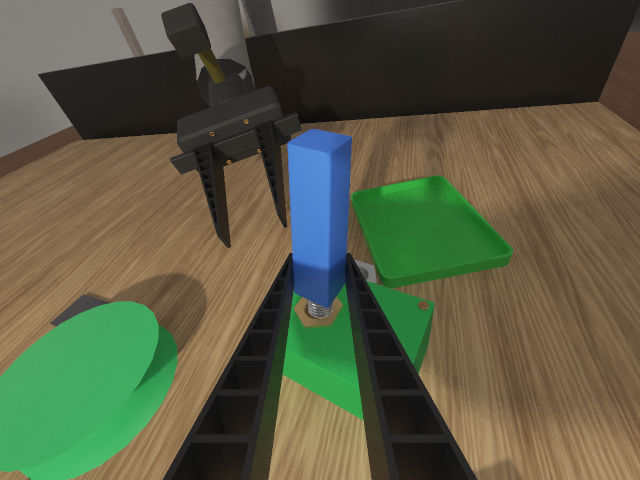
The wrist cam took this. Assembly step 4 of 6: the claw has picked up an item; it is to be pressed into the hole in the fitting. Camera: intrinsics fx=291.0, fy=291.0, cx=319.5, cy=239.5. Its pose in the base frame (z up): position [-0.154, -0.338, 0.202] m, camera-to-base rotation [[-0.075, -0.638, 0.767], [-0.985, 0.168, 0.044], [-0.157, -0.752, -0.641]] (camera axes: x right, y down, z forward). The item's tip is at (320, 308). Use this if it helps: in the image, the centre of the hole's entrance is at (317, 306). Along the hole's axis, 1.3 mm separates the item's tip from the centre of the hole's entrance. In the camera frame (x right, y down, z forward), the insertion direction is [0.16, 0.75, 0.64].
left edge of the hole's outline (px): (305, 310)
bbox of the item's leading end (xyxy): [308, 299, 331, 318]
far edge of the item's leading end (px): (317, 299)
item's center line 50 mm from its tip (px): (320, 248)
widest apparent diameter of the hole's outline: 26 px
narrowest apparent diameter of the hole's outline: 21 px
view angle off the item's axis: 37°
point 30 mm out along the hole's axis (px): (309, 274)
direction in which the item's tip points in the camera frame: [0.00, 0.77, 0.64]
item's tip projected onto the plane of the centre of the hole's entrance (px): (320, 309)

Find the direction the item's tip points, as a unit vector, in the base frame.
[0.00, 0.16, -0.99]

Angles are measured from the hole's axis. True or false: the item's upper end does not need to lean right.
true

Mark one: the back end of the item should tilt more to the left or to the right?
left

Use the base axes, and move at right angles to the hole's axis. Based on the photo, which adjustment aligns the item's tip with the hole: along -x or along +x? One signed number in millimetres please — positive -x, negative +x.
-2.6

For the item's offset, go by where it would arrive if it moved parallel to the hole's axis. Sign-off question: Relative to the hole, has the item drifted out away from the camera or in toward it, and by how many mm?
In toward the camera, 2.8 mm

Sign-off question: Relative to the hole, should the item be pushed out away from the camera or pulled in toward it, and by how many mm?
Out away from the camera, 2.8 mm

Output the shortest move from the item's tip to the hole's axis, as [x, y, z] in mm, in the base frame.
[2.6, 1.5, 0.0]
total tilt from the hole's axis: 9°
